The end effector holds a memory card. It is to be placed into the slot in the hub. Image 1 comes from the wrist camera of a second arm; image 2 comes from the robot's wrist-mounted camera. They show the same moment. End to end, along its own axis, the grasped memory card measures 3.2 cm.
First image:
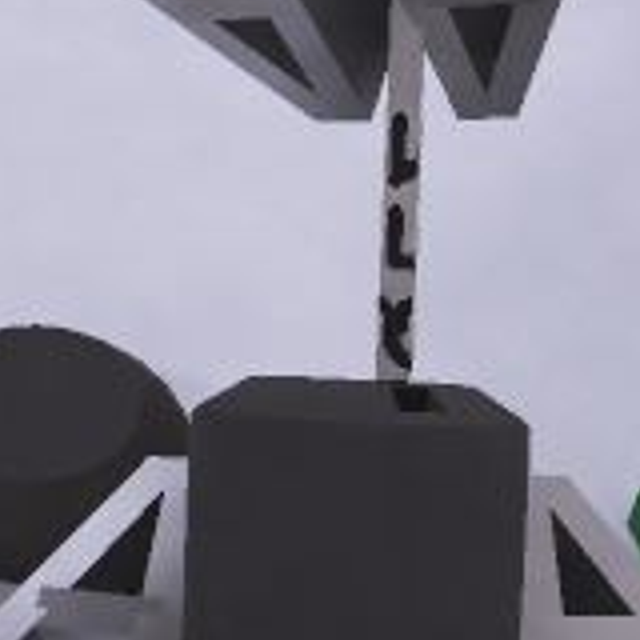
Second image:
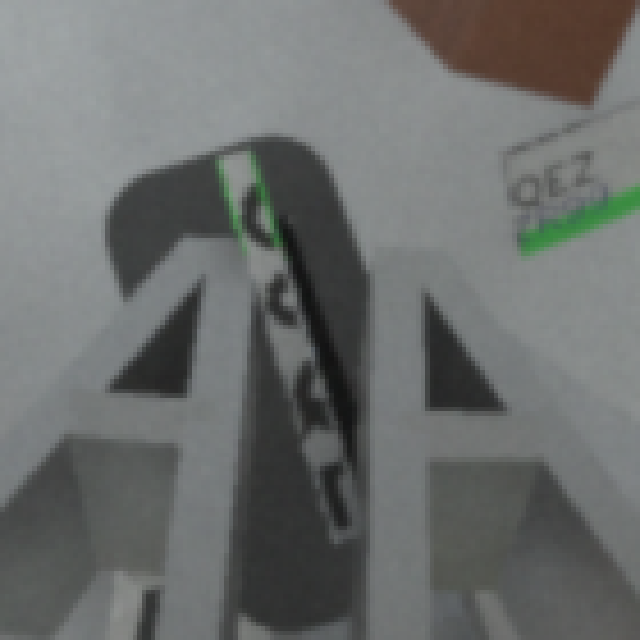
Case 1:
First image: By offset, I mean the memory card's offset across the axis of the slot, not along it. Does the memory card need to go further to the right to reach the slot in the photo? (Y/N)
Y
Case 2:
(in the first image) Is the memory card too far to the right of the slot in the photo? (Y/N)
N
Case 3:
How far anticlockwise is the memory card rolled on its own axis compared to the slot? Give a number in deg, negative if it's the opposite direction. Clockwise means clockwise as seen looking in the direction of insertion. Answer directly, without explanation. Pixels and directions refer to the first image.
-3
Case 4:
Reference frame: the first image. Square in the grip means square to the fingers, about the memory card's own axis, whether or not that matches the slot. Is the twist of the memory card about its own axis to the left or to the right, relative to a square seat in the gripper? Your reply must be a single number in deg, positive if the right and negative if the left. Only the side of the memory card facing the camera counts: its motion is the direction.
20
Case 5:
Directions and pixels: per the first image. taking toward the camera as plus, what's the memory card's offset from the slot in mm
-2 mm
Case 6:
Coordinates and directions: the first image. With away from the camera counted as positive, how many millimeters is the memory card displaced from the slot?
2 mm
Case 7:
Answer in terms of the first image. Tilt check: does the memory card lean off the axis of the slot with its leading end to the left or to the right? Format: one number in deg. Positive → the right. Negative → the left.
0
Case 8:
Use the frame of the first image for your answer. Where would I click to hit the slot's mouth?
(415, 397)
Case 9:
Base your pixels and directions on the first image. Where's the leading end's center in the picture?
(396, 373)
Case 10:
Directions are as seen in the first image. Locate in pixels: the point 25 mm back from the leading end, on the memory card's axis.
(409, 36)
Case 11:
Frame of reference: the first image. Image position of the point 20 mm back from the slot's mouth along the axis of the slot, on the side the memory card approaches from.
(427, 119)
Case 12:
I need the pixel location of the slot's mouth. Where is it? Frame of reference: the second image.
(321, 361)
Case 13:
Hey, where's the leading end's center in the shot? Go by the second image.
(296, 343)
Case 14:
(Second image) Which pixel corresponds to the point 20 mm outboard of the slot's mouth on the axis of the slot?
(324, 367)
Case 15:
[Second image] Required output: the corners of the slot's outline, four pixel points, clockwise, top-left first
(253, 226), (287, 214), (390, 495), (355, 508)
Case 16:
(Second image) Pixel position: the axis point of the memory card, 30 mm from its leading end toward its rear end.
(292, 347)
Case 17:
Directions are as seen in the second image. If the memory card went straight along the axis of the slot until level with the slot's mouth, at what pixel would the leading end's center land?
(297, 343)
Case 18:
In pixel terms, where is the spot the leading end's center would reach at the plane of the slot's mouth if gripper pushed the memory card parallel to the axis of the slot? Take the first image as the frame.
(395, 394)
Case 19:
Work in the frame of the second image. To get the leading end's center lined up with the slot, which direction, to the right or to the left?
Right
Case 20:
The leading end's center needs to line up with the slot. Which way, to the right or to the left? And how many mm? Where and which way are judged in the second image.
Right, 2 mm
